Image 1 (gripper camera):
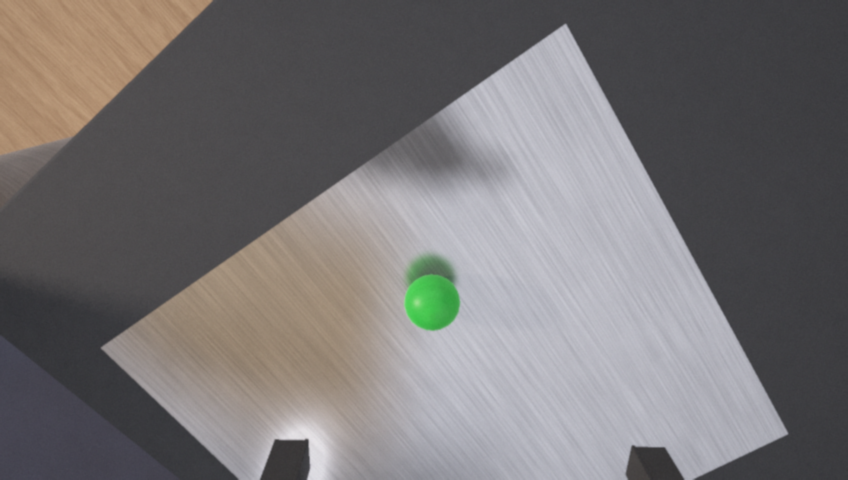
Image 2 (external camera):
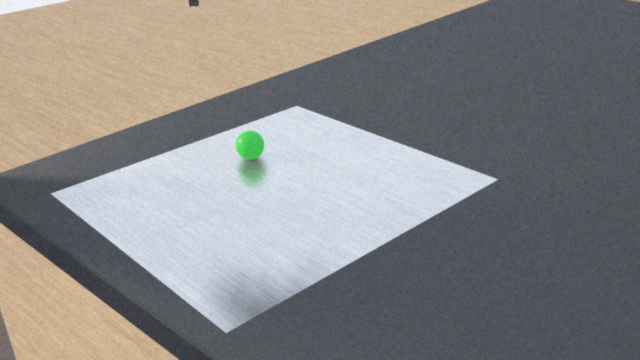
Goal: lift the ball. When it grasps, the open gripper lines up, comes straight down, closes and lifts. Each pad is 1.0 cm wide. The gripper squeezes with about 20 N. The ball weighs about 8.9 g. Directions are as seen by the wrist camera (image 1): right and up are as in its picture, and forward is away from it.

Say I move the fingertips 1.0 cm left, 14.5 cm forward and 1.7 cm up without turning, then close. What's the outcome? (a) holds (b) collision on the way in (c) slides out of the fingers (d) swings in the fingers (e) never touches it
a

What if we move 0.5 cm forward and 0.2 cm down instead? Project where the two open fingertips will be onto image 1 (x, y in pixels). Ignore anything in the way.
(314, 454) and (622, 460)

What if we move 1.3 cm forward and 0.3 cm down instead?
(317, 444) and (609, 450)
